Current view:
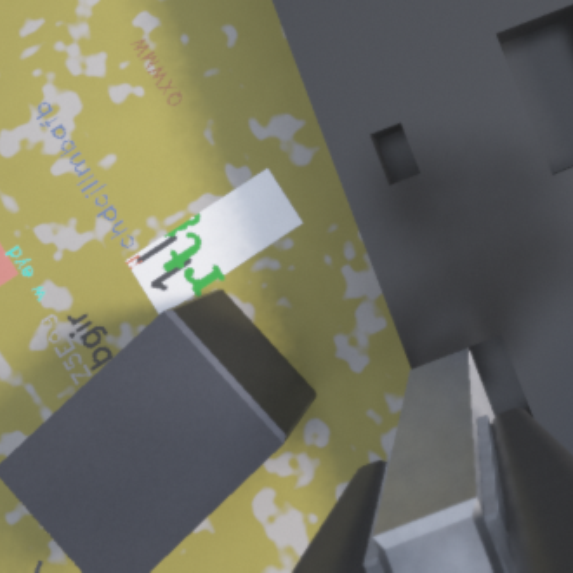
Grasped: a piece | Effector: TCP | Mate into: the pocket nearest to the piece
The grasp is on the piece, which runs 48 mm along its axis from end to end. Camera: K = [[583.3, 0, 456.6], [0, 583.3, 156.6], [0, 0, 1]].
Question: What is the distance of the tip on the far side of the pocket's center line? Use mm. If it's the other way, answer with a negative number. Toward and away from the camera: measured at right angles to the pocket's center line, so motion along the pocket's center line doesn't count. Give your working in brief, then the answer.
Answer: Tip at (458, 408), pocket at (489, 400)
Gap along the axis ≈ 7.5 mm
Pushed straight in, it lands at (458, 393)
Its miss has a component of 9.3 px nearer to the camera
Scale that way ≈ 5.3 px/mm
Offset = 9.3 / 5.3 = 1.8 mm
So: -1.8

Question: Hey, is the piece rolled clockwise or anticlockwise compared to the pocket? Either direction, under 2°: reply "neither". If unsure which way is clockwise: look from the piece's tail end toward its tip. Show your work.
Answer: Across its tip, its midline runs from (434, 417) to (482, 398)
Matched to the pocket, that would run from (435, 417) to (482, 398)
So it's rolled about 0°
So: neither

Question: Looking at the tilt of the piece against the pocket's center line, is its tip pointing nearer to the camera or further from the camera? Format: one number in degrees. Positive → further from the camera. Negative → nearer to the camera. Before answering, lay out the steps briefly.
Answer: If it were straight, the piece would be seen about 20° from end-on
It's seen about 23° from end-on
Its tail end leans 23 - 20 = 3° further from the camera, so its tip points nearer to the camera
So: -3
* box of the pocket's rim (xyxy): [437, 334, 542, 467]
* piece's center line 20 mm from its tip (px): (459, 466)
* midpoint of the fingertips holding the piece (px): (457, 481)
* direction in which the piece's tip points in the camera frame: [0.00, 0.00, 1.00]
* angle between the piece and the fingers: 0°
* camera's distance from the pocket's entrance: 12.2 cm
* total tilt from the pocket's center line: 4°
